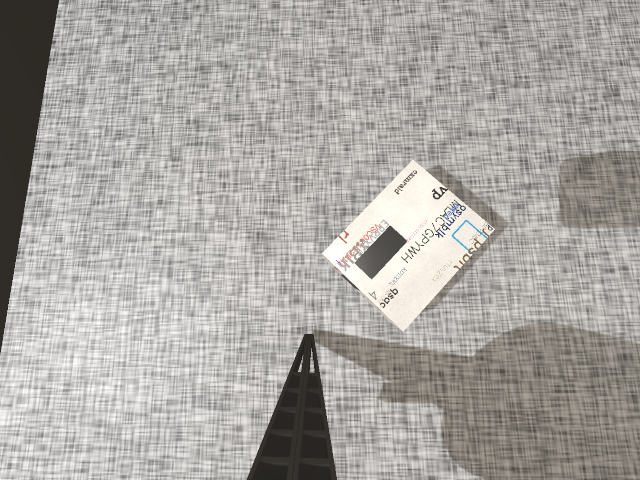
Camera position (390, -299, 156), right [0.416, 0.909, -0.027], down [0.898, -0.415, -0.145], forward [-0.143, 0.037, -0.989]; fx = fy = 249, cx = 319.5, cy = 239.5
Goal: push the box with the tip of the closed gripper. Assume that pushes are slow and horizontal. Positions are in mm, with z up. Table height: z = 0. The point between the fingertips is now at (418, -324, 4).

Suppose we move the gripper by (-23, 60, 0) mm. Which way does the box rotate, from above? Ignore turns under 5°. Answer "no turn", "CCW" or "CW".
no turn

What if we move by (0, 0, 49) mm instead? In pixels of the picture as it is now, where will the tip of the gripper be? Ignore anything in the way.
(300, 368)

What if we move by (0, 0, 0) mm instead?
(309, 337)
